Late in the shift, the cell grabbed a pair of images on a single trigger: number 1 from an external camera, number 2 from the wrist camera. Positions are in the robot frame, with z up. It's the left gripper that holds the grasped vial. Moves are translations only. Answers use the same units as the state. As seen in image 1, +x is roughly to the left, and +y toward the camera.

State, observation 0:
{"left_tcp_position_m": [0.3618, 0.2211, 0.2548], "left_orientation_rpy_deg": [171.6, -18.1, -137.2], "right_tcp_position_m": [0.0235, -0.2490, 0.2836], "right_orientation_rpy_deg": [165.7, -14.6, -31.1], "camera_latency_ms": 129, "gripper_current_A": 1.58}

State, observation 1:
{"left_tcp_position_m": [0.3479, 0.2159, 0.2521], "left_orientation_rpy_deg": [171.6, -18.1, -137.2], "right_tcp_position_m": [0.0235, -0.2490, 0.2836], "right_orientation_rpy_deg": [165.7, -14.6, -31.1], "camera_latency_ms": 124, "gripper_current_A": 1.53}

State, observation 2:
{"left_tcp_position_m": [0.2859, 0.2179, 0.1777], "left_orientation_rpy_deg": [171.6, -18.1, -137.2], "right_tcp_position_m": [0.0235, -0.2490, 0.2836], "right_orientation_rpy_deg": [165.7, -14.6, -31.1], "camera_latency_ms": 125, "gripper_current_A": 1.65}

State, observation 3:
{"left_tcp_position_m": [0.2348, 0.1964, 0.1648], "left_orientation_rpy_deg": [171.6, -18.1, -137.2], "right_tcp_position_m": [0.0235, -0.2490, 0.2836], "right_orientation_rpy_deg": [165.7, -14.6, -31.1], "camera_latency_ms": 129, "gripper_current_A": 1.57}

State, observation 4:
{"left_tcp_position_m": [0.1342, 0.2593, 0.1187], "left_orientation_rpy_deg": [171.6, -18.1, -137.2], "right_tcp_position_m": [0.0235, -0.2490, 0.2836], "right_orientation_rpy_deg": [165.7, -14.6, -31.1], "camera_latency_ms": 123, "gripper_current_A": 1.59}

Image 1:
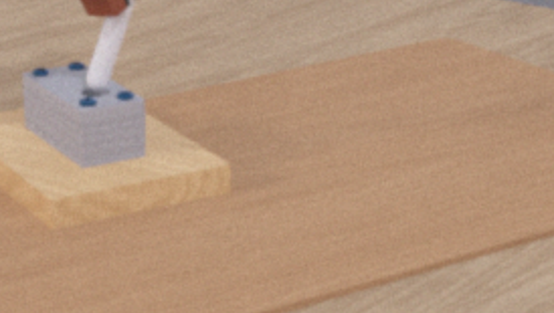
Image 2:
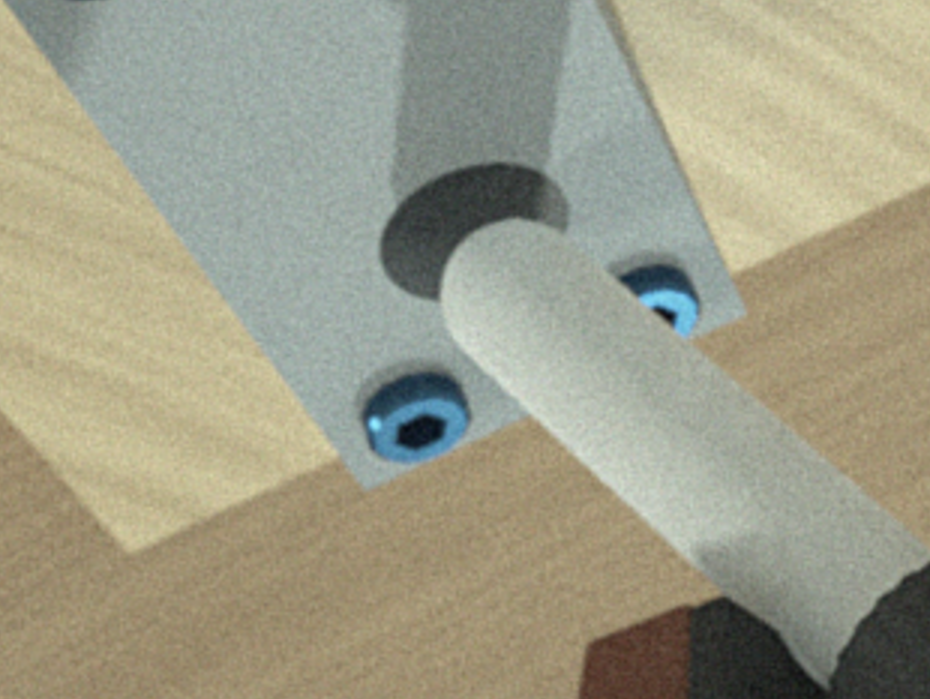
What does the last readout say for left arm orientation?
[171.6, -18.1, -137.2]

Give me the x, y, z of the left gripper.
[0.1342, 0.2593, 0.1187]

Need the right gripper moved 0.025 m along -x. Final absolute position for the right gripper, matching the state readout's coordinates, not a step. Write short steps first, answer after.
Now at [0.0235, -0.2490, 0.2836]
Move by [-0.0250, 0.0000, 0.0000]
x: 0.0235 - 0.0250 = -0.0015
y: -0.2490 + 0.0000 = -0.2490
z: 0.2836 + 0.0000 = 0.2836
So: [-0.0015, -0.2490, 0.2836]
